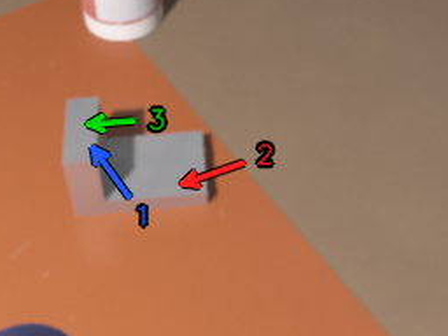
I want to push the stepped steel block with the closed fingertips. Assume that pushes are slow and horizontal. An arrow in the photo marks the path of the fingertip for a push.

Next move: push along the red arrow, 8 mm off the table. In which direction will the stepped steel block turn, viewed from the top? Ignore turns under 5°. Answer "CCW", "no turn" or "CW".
CW
